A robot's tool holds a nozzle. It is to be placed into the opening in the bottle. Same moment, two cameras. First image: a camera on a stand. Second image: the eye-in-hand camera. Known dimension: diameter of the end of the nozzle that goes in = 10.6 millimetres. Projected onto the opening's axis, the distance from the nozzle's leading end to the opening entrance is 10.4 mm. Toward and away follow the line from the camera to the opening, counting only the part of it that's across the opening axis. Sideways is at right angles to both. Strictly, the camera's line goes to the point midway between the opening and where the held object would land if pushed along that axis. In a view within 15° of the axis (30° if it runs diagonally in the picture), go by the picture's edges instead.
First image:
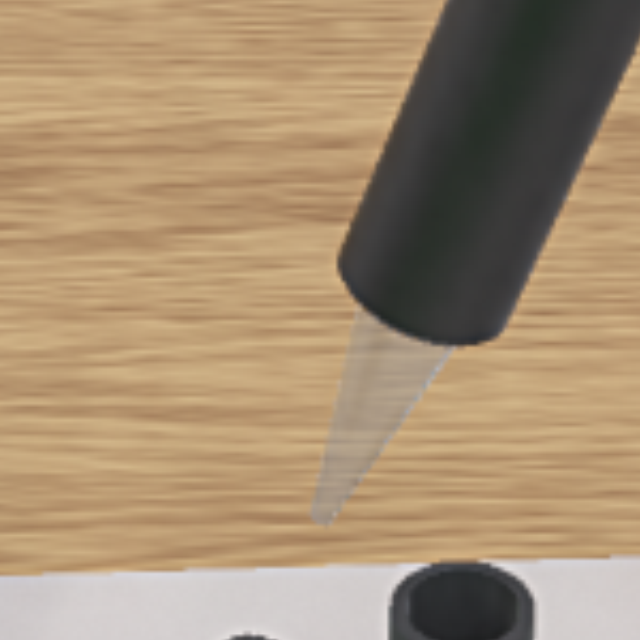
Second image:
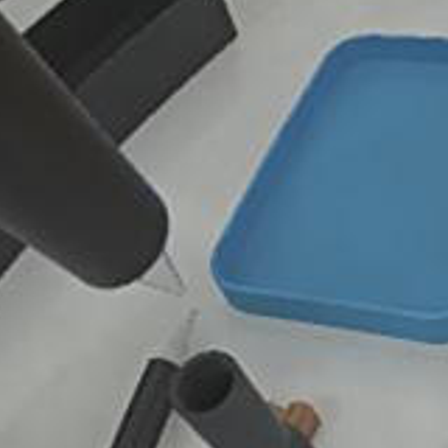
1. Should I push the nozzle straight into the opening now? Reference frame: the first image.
No. Swing the nozzle's tail end 19° left and 3° toward the camera, pivoting on its leading end. Shift the nozzle 13.7 mm right. Then push it straight in.
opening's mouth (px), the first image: (462, 607)
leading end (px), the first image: (320, 518)
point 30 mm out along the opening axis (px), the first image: (473, 357)
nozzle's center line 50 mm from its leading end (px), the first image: (515, 81)
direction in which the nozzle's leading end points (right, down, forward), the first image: [-0.36, 0.77, 0.53]
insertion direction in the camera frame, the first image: [-0.03, 0.80, 0.61]
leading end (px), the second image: (180, 290)
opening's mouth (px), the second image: (204, 384)
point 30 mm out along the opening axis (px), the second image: (126, 288)
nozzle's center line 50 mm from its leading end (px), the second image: (41, 168)
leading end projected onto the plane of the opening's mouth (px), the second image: (203, 322)
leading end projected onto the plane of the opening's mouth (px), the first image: (319, 602)
